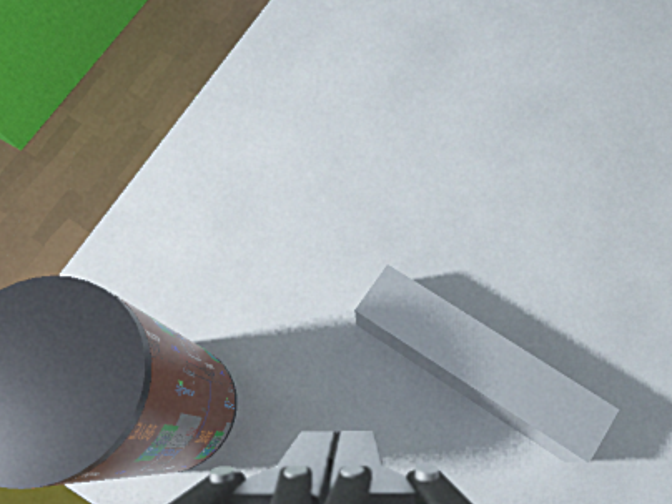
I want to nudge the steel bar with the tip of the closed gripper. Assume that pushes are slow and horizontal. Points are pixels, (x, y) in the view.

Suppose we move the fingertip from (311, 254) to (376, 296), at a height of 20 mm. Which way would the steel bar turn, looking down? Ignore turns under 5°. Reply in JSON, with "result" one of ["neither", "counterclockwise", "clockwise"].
{"result": "neither"}
